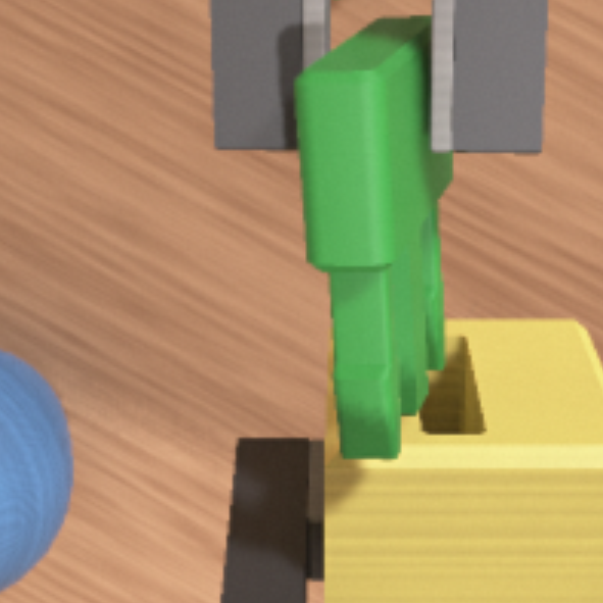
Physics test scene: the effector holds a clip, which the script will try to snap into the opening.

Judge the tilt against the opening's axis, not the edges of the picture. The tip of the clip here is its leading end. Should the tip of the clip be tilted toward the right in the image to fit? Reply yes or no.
no
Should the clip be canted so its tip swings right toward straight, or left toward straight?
Left
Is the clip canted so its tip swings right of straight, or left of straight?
Right
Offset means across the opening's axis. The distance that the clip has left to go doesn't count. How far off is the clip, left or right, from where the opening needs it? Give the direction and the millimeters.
5.6 mm left
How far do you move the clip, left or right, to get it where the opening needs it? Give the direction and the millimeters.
5.6 mm right
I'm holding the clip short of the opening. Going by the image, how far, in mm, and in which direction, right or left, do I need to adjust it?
5.6 mm, right
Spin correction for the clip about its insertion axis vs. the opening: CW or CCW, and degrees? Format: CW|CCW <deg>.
CCW 13.2
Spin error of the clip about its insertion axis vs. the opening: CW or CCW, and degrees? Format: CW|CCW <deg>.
CW 13.2
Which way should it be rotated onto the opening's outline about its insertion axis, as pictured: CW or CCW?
CCW
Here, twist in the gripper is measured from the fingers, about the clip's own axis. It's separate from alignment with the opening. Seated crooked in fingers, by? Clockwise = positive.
+9.9°
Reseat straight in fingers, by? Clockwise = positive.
-9.9°
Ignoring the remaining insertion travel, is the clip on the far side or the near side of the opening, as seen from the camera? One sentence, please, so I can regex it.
It is on the near side.
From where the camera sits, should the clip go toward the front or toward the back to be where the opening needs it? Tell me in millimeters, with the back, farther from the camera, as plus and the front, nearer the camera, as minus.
+14.3 mm
